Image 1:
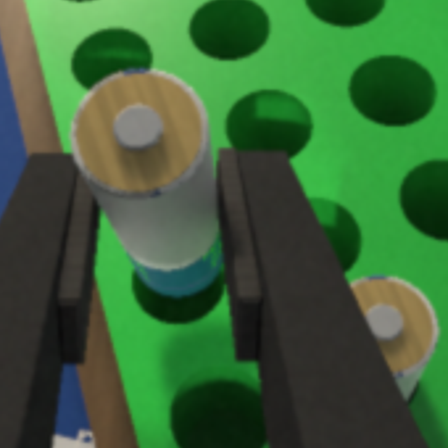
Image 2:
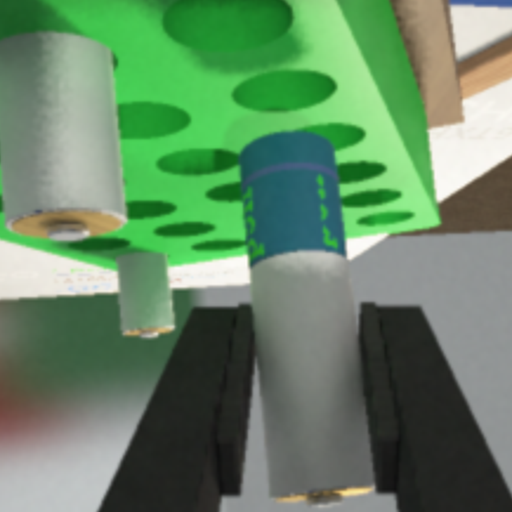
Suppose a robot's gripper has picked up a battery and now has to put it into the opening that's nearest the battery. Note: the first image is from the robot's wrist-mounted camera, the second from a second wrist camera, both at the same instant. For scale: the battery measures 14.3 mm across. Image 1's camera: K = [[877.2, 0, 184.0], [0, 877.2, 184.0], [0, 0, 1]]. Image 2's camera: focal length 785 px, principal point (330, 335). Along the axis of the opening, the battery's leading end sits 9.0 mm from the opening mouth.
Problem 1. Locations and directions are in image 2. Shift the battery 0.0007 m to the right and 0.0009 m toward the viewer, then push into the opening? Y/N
No. Tilt the battery's rear end 10° away from the viewer, pivoting on its leading end. Then make that move, and slide it straight in.
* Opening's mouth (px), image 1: (178, 279)
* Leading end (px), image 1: (178, 251)
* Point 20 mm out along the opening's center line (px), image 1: (166, 226)
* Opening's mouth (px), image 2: (284, 92)
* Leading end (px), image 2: (286, 153)
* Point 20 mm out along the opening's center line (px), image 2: (299, 224)
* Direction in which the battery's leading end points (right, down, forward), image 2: [-0.11, -0.96, 0.25]
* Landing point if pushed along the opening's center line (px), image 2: (280, 95)
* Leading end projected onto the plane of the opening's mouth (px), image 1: (182, 273)
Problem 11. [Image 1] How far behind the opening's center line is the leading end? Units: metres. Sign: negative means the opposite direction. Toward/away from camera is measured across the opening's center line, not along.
0.0008
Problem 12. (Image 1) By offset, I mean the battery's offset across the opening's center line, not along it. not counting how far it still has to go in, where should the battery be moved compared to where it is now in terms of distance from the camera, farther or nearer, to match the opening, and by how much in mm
nearer, 0.8 mm
